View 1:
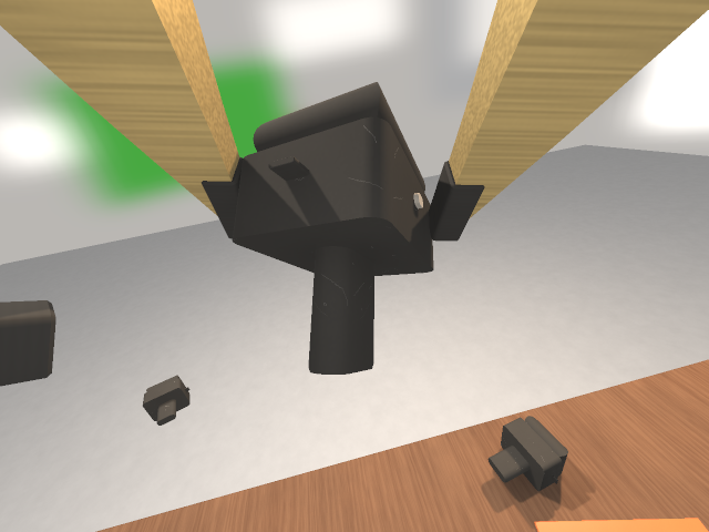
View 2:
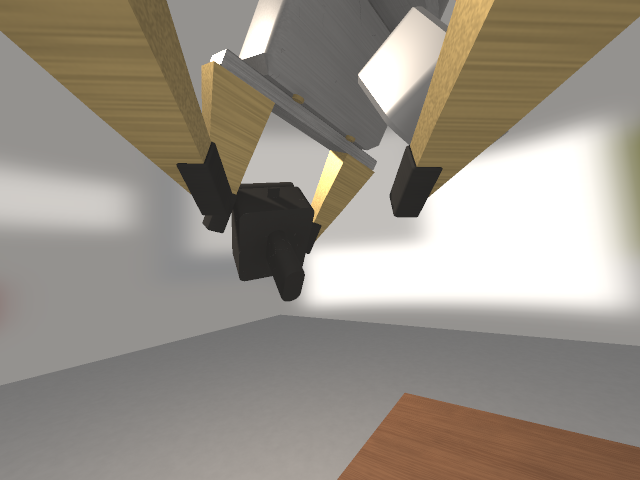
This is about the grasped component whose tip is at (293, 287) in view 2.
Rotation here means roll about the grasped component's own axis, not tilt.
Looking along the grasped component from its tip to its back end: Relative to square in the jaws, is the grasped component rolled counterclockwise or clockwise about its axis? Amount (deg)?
Counterclockwise, 27 degrees

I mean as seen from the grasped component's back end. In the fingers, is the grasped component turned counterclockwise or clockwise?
Clockwise

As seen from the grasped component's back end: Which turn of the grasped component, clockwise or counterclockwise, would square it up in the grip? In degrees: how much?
Counterclockwise, 27 degrees

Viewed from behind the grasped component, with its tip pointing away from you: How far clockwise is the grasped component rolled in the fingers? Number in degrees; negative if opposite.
27
